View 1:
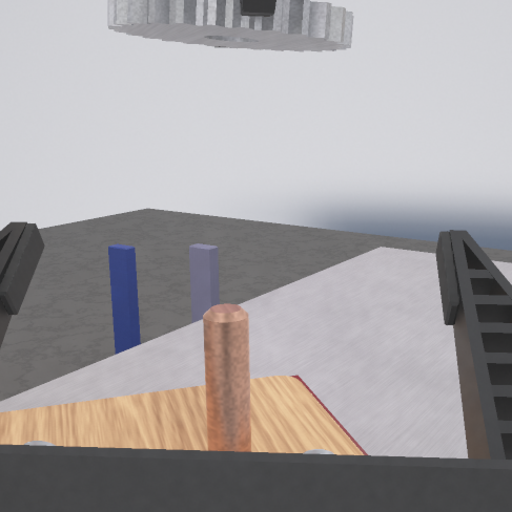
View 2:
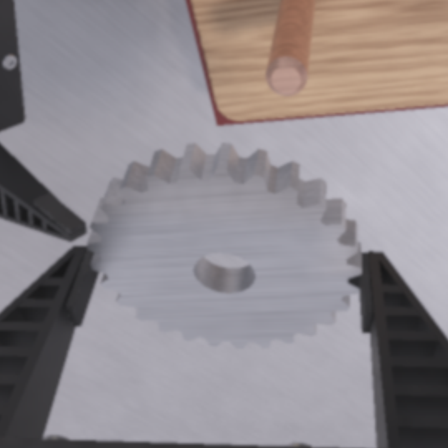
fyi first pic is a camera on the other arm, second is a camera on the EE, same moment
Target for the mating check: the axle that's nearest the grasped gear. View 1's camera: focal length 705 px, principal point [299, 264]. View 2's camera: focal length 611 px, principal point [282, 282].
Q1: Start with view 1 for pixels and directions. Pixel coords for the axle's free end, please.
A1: [225, 308]
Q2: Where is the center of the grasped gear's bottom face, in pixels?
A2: [231, 39]
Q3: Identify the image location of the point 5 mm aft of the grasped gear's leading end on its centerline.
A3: [232, 17]
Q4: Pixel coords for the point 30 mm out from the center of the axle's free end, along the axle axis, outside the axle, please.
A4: [222, 202]
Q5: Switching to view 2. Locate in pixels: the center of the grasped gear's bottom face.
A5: [228, 248]
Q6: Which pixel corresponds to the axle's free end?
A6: [286, 80]
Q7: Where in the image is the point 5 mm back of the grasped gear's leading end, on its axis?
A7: [226, 265]
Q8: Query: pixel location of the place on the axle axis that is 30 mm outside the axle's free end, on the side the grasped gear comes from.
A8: [277, 136]
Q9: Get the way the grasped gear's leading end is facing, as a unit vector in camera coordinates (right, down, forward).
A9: [0.07, -0.77, 0.63]
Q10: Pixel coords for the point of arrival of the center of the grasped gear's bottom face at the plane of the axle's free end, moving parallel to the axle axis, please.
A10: [261, 87]
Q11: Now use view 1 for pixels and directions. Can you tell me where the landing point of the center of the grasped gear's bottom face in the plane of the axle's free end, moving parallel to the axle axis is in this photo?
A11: [238, 315]
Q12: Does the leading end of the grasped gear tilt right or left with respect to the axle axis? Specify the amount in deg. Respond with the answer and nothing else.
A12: left, 4°
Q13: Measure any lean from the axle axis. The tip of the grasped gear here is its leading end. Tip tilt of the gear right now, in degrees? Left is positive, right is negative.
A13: +4°
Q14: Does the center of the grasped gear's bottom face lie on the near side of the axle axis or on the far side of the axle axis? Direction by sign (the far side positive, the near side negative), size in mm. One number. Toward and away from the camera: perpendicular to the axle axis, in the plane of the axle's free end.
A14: -7.1
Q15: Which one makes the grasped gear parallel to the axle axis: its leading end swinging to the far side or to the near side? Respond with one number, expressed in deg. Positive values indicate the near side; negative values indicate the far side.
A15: -1
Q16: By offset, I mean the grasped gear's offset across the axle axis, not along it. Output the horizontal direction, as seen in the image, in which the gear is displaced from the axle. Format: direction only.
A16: right
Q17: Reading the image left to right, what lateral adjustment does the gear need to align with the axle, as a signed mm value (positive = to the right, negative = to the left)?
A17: -3.3 mm
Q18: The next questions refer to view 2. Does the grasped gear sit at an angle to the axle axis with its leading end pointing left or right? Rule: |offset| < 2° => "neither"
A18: neither
